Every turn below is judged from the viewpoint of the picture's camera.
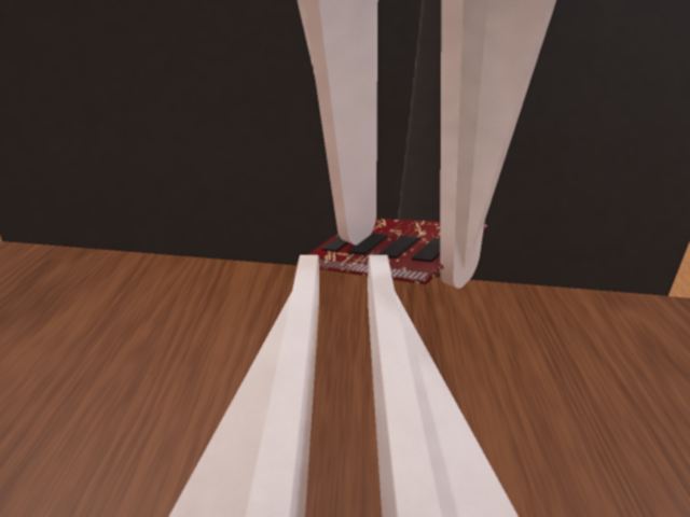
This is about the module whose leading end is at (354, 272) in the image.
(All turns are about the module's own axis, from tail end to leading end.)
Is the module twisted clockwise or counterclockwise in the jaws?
counterclockwise
